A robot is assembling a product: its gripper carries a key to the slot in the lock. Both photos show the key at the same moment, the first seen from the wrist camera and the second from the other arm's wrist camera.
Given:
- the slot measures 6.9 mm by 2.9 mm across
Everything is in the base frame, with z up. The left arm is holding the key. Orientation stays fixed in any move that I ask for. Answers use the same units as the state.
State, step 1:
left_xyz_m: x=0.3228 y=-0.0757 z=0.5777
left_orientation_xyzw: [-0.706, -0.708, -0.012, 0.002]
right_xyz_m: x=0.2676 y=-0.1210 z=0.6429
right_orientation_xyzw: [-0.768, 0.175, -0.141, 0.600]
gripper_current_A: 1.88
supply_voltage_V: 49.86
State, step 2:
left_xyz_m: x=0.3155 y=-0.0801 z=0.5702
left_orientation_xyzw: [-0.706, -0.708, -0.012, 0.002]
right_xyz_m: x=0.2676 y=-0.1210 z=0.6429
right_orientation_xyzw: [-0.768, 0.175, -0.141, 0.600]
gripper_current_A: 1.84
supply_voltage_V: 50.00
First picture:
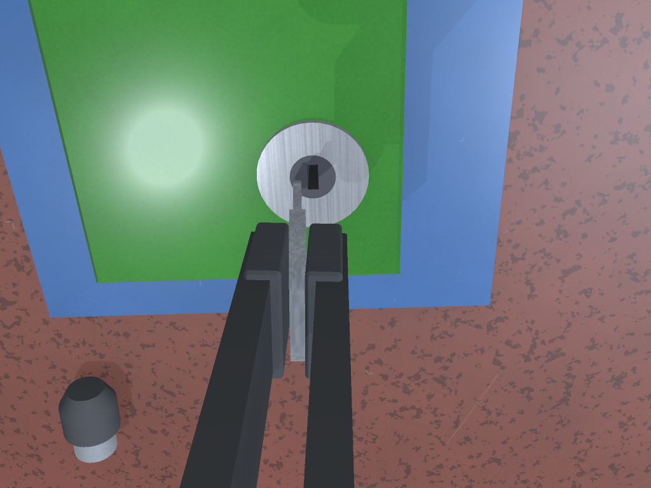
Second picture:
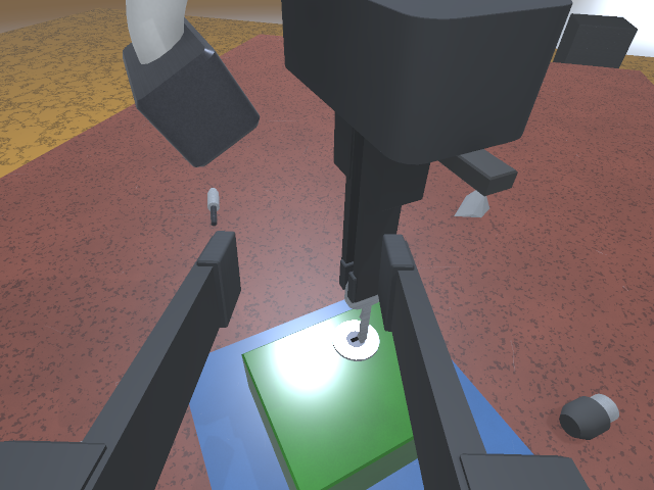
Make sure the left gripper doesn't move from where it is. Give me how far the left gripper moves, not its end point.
x=0.0000 y=0.0000 z=0.0000
